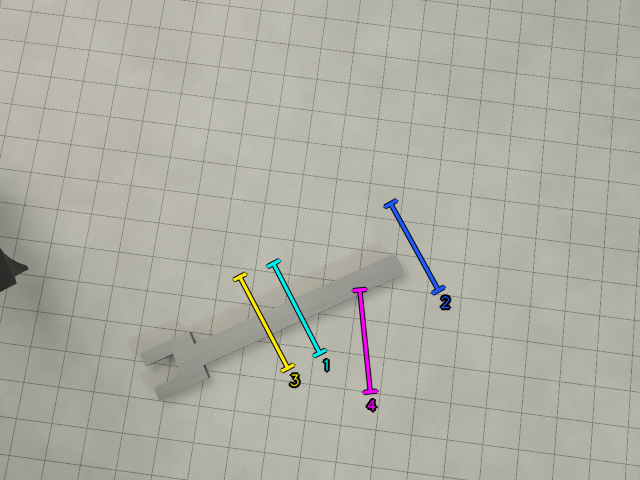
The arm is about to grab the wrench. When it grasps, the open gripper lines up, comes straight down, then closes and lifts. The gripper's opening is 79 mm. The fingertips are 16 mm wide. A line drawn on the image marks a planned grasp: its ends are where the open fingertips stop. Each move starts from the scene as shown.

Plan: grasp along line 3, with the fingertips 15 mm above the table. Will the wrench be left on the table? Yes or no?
Yes

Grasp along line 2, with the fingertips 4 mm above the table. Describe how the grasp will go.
The fingers miss it, and close on air.

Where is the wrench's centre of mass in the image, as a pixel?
(265, 324)
